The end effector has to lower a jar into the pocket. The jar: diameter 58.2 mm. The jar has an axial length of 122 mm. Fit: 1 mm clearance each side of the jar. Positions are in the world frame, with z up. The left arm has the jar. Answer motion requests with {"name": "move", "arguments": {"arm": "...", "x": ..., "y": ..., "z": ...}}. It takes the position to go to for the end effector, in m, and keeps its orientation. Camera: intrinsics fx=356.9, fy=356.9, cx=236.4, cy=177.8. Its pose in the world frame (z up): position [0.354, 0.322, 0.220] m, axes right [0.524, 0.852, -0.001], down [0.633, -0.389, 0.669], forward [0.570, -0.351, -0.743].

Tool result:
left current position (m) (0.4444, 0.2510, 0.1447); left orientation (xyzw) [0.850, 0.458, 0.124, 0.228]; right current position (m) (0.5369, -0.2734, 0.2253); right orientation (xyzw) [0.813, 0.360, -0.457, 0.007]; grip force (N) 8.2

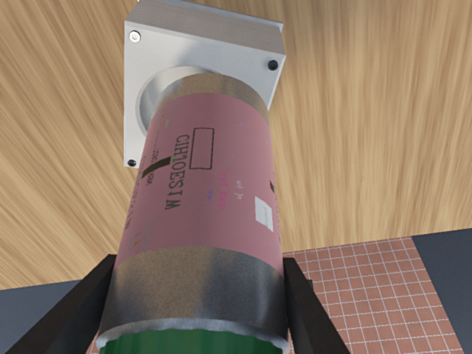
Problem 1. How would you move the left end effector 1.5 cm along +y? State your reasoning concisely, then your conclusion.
Now at (0.4444, 0.2510, 0.1447)
Move by (0.0000, 0.0150, 0.0000)
x: 0.4444 + 0.0000 = 0.4444
y: 0.2510 + 0.0150 = 0.2660
z: 0.1447 + 0.0000 = 0.1447
So: {"name": "move", "arguments": {"arm": "left", "x": 0.4444, "y": 0.2660, "z": 0.1447}}
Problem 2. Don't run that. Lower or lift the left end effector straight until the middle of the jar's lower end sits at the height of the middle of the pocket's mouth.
{"name": "move", "arguments": {"arm": "left", "x": 0.4444, "y": 0.2510, "z": 0.1238}}
